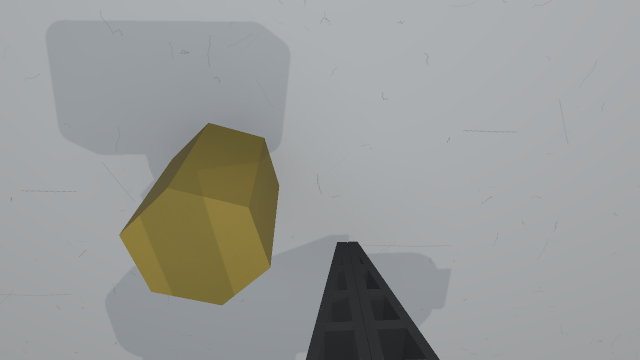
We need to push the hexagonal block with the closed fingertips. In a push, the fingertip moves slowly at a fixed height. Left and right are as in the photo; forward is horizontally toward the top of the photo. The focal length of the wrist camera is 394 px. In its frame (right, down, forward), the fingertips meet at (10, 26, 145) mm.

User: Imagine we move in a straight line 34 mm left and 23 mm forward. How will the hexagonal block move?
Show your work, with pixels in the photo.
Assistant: The push goes from (347, 250) to (249, 198).
In the photo, it goes mostly left.
The center of mass is at (214, 205). Projected to the push's height, it's at (223, 183).
The push's line passes through the center of mass.
Pushing left, through the center of mass, slides it with almost no turn.
Answer: It slides along with almost no turn.

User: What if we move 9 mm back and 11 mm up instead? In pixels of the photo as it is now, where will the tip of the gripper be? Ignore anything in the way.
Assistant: (349, 288)
